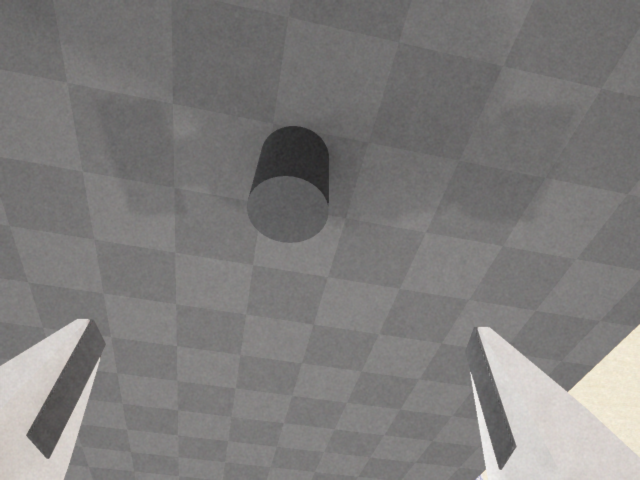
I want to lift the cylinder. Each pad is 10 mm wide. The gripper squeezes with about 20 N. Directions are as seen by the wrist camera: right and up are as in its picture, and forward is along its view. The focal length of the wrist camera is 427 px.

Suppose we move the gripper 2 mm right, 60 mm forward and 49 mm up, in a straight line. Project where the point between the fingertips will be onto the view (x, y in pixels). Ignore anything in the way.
[300, 177]

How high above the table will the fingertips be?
-17 mm

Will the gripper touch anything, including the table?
Yes.

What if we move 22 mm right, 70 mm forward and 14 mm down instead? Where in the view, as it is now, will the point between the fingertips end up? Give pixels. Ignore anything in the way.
[350, 331]

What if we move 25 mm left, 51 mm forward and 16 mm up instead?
[228, 262]

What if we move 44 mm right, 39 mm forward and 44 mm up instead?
[421, 183]

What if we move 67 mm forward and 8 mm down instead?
[297, 319]

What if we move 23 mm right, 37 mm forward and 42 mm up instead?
[360, 189]

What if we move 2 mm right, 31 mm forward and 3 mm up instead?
[298, 306]

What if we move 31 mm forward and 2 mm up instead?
[291, 307]

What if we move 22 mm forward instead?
[289, 320]
